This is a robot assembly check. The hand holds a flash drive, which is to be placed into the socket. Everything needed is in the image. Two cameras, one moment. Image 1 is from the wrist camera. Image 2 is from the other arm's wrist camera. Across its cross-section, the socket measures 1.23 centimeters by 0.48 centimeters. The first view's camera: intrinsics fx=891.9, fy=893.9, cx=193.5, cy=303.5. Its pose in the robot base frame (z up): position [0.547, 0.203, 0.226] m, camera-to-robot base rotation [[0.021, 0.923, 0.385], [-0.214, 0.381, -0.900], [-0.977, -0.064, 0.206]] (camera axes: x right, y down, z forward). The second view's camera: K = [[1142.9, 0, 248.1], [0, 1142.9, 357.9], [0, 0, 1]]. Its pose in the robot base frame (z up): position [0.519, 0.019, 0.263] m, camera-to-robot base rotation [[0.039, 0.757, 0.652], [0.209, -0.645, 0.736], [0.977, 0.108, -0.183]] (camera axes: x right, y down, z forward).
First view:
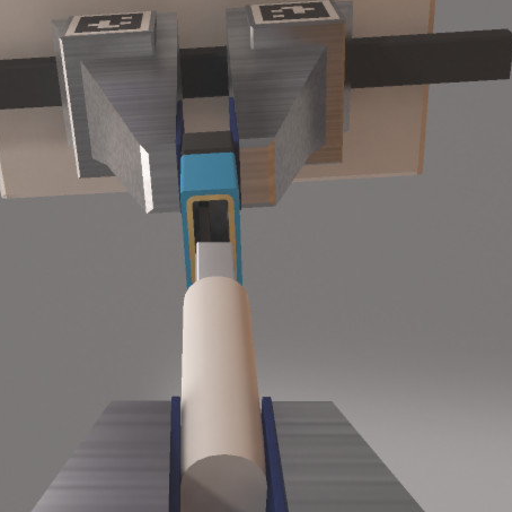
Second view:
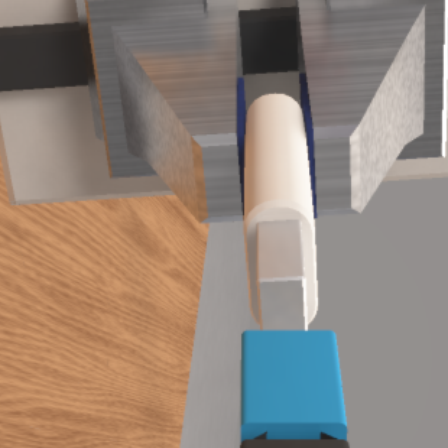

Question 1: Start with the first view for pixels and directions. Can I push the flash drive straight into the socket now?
No. Roll the flash drive 4 degrees counterclockwise, as seen from its tail end. Then guide it straight in.
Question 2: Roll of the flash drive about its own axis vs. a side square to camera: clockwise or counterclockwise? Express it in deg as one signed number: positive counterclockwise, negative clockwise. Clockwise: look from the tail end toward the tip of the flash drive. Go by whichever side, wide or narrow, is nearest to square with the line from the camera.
-3
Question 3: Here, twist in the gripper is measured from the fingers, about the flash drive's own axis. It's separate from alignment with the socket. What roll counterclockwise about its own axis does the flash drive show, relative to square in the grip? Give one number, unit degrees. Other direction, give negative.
0
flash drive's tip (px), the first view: (213, 284)
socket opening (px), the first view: (212, 241)
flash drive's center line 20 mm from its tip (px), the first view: (216, 375)
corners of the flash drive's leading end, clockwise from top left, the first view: (196, 241), (233, 241), (230, 326), (195, 326)
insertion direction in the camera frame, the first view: [0.00, -0.51, 0.86]
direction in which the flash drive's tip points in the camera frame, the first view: [0.00, -0.50, 0.87]
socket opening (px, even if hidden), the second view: (287, 406)
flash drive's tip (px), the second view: (284, 333)
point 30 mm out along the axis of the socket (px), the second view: (279, 246)
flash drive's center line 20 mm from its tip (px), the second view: (280, 235)
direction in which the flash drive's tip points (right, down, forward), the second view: [0.00, 0.55, -0.83]
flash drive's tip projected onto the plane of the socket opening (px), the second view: (287, 406)
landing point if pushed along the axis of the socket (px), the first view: (211, 241)
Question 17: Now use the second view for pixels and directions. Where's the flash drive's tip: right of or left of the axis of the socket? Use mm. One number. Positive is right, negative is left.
0.1
